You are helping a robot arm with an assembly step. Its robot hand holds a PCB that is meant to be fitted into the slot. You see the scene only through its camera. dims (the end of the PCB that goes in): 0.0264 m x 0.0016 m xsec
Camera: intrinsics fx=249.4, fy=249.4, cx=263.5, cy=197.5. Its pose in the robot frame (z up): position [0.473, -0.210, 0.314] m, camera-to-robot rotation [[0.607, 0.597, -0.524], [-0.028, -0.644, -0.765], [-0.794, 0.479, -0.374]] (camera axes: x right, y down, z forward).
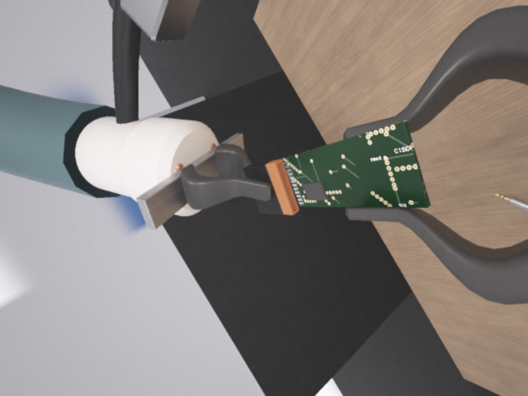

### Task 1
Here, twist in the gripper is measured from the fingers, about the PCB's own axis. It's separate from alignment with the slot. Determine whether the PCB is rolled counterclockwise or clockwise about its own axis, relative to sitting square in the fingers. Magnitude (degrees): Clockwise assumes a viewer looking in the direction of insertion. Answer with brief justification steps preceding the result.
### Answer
Across its tip, its midline runs from (283, 158) to (301, 206)
Square in the fingers, that would run from (291, 156) to (293, 208)
So it's rolled about 23° counterclockwise
Answer: 23 degrees counterclockwise
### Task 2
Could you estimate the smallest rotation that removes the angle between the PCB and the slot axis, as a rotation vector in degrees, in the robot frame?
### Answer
[-9, 9, -7]
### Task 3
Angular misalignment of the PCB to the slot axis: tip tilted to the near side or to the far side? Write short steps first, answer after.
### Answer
If it were straight, the PCB would be seen about 48° from end-on
It's seen about 35° from end-on
Its rear end leans 48 - 35 = 13° to the near side, so its tip points to the far side
Answer: far side
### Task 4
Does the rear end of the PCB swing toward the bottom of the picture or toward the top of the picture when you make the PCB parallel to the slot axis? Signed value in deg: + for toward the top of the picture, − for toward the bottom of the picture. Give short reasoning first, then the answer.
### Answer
Tip at (292, 182)
50 mm back along its center line: (376, 170)
If it were straight, that would be at (395, 173)
The difference has a component of 3.9 px toward the top of the picture
At about 2.87 px/mm, that's 3.9 / 2.87 = 1.4 mm
Its rear end leans asin(1.4 / 50) = 2° that way, so its tip points toward the bottom of the picture
Answer: -2
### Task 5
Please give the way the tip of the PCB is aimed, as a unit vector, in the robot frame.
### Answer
[-0.73, -0.68, 0.05]
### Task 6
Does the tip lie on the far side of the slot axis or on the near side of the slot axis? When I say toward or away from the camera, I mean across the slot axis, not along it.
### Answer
near side
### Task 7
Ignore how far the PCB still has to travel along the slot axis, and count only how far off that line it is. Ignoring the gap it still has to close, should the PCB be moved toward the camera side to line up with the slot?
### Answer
No
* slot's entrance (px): (287, 187)
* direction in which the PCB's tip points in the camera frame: [-0.47, 0.03, 0.88]
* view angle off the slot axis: 47 degrees
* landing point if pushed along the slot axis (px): (283, 183)
